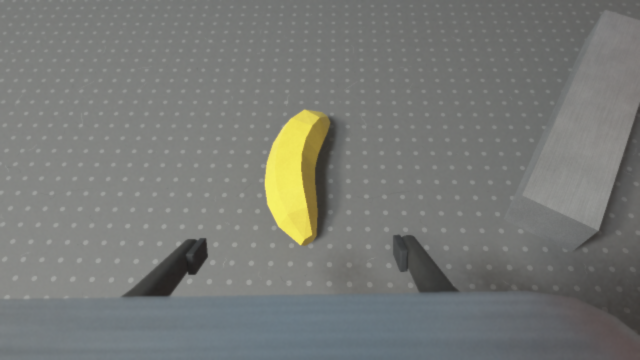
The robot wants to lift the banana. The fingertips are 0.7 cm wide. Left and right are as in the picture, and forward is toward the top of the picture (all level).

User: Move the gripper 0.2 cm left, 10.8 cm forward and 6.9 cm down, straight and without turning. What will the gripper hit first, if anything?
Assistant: Nothing
